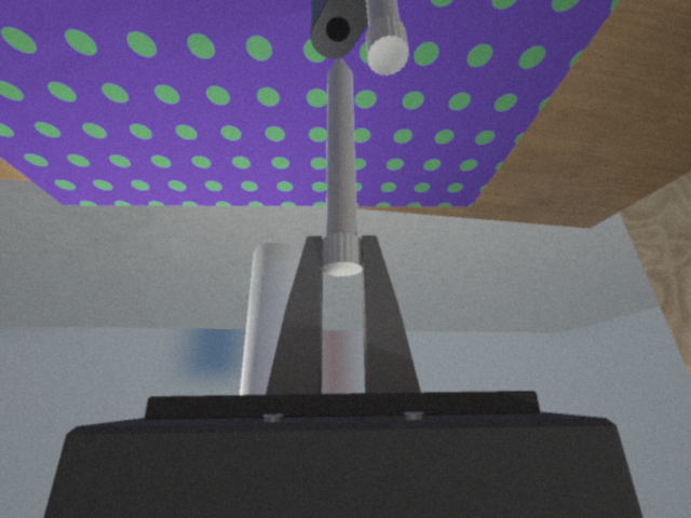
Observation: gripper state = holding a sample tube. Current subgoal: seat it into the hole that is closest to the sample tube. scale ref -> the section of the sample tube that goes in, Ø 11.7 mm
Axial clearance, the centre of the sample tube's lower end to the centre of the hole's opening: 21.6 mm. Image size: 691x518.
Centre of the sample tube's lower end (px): [339, 60]
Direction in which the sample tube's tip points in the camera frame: [-0.01, -0.93, 0.37]
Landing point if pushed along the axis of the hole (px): [338, 32]
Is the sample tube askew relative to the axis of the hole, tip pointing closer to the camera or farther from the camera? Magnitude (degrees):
Closer, 2.1°
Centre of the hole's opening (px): [338, 29]
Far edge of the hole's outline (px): [338, 41]
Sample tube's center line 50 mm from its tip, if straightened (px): [342, 141]
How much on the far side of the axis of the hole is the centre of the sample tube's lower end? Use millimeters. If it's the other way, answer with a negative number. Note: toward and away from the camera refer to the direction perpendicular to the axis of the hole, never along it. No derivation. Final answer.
1.2
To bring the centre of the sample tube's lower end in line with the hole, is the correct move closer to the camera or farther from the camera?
Closer
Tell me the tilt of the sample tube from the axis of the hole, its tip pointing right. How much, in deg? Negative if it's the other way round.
1.0
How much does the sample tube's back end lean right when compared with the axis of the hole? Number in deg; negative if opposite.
-1.0
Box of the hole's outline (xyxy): [325, 16, 350, 41]
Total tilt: 2.3°
